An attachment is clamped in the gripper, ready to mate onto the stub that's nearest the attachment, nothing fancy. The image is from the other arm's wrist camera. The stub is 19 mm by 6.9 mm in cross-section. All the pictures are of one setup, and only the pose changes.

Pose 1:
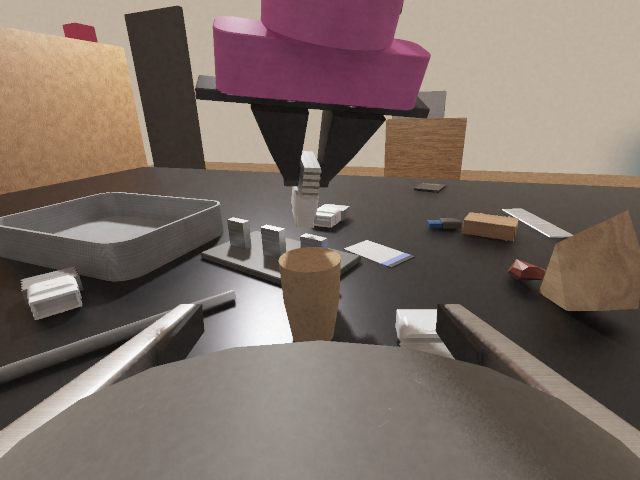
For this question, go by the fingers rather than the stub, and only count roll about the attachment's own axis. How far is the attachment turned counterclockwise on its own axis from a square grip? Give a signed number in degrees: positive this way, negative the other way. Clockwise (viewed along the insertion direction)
1
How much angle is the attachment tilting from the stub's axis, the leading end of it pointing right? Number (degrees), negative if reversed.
-8
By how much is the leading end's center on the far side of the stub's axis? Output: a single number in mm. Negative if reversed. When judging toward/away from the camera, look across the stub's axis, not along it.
6.9

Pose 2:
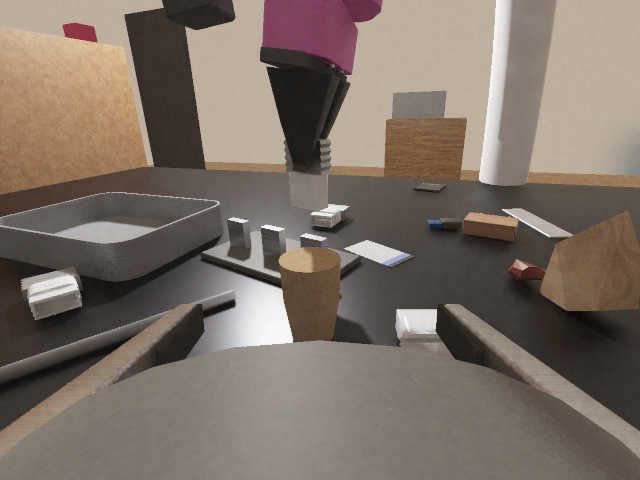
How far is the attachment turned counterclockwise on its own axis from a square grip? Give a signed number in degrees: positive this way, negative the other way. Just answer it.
-25
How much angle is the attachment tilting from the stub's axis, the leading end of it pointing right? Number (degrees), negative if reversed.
0
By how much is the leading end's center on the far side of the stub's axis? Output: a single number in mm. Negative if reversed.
-0.5

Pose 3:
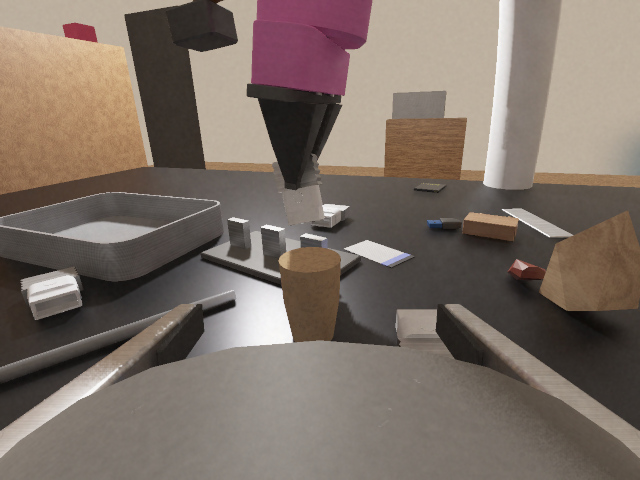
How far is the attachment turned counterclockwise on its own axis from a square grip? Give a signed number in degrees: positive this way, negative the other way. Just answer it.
1
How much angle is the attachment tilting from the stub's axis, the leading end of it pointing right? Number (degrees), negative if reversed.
9
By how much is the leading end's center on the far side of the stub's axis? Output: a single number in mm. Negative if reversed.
3.1

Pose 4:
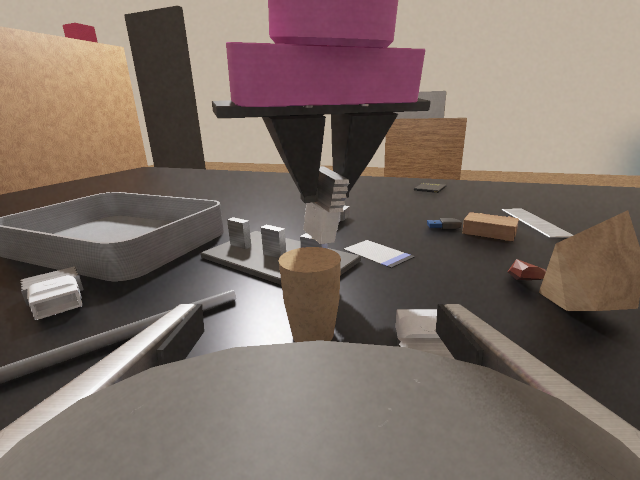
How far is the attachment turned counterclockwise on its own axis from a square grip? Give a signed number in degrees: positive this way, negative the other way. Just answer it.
10
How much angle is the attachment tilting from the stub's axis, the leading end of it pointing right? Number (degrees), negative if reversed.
-10
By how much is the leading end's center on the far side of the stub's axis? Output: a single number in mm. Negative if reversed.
-5.1

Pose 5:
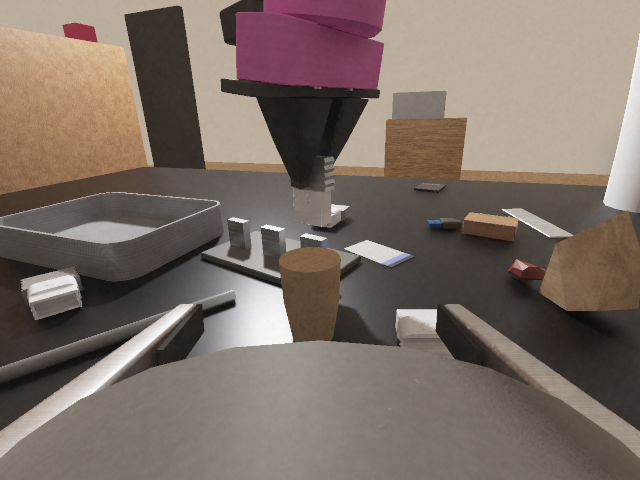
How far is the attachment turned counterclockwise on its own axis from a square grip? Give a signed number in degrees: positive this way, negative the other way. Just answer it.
0
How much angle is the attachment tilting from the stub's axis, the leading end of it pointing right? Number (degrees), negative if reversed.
0
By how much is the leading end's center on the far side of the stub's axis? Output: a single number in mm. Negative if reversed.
0.0

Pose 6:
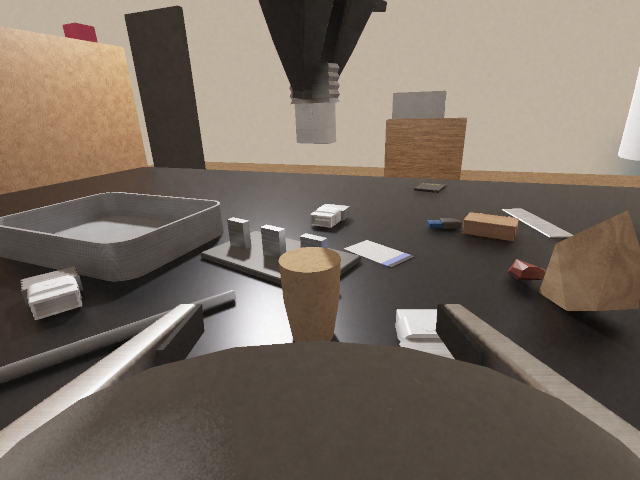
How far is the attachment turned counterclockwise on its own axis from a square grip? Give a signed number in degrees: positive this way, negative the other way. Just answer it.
0
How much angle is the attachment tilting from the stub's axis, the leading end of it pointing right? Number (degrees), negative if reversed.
1
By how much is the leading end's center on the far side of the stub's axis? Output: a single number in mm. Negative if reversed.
2.5

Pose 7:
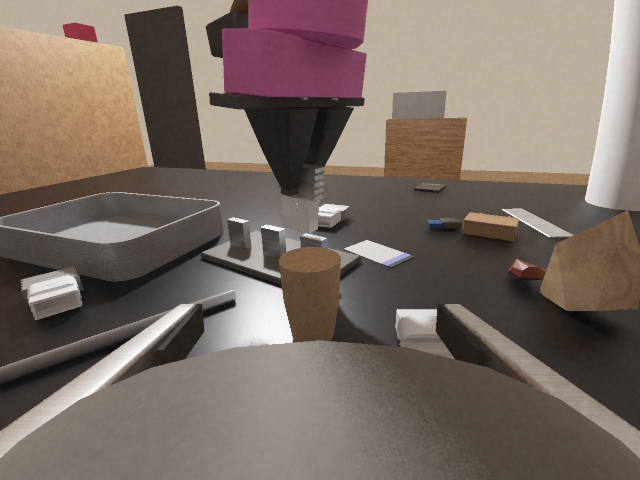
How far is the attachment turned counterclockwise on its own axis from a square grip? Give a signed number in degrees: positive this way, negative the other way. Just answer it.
0
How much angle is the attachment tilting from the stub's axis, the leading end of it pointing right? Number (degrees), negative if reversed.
-4
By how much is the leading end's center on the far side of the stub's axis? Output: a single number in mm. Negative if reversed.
5.6
